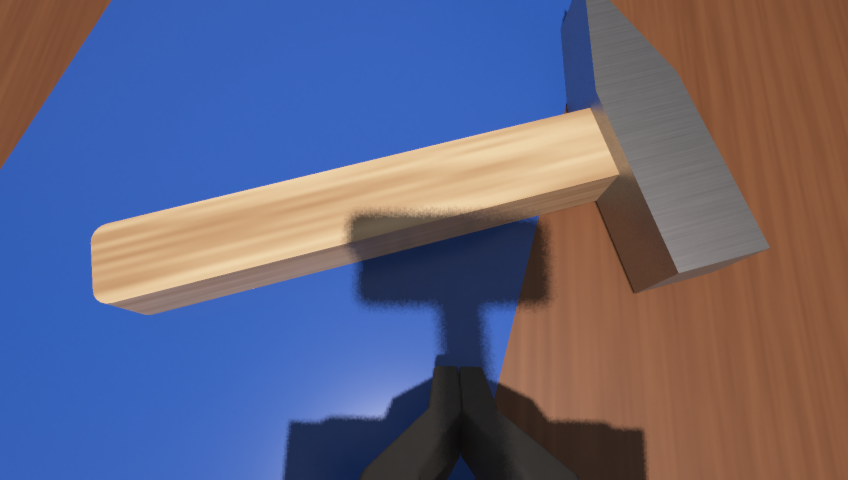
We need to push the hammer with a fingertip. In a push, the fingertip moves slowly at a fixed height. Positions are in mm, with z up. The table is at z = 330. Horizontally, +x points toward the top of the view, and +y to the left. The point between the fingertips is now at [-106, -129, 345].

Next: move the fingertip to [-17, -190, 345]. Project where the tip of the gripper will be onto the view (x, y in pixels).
[617, 136]

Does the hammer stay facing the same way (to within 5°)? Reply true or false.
false

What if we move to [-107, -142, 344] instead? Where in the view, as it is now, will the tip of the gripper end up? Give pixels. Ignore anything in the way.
[498, 391]

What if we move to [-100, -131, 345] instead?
[463, 369]
